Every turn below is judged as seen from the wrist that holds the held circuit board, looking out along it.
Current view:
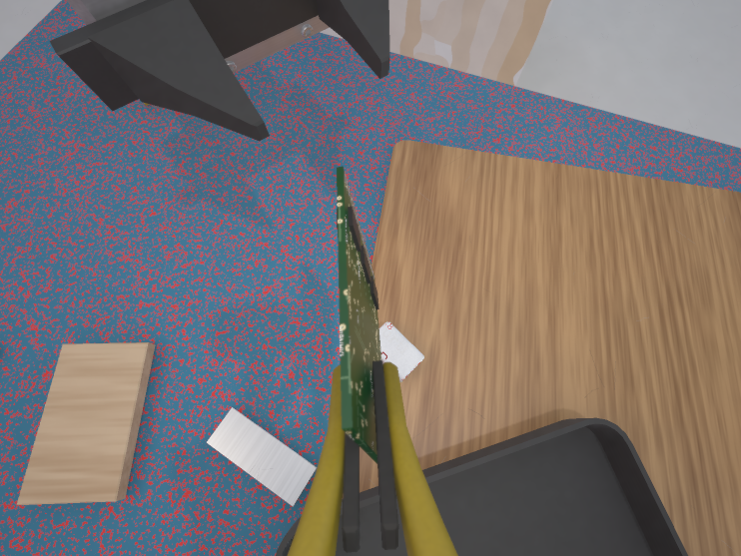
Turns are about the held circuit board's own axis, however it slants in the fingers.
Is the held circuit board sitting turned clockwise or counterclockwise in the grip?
Counterclockwise
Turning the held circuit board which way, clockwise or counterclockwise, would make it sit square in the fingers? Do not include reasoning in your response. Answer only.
Clockwise
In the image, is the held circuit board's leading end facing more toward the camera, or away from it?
Away
